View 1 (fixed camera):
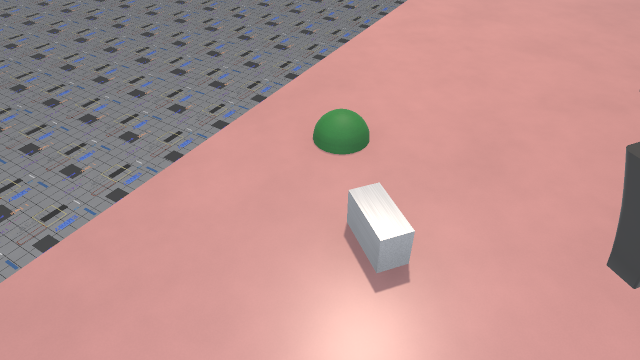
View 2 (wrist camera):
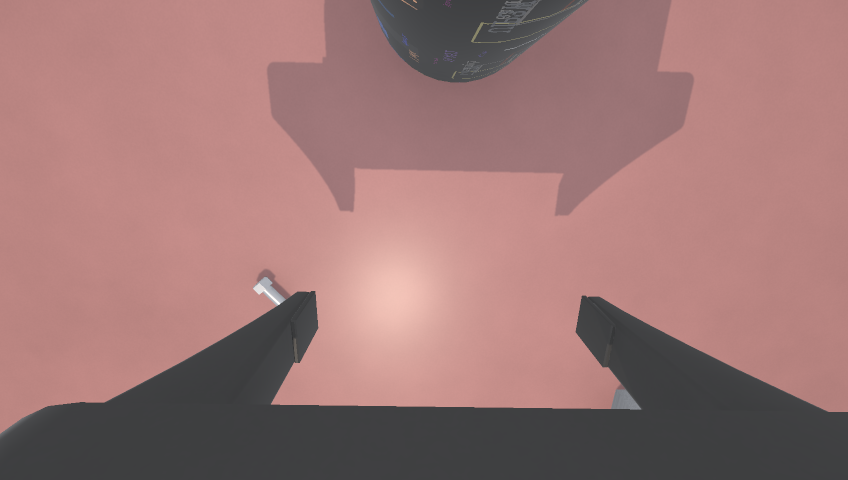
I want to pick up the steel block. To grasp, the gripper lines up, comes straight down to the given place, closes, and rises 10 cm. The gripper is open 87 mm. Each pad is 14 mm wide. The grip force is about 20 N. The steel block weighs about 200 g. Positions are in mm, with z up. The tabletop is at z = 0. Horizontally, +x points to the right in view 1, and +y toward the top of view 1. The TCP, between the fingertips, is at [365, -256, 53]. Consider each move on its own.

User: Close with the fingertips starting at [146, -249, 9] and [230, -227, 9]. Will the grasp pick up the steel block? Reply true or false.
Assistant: false

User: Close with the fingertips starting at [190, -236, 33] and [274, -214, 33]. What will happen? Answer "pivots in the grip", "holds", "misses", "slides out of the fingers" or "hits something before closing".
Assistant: misses

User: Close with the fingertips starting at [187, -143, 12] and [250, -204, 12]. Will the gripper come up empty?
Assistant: Yes.
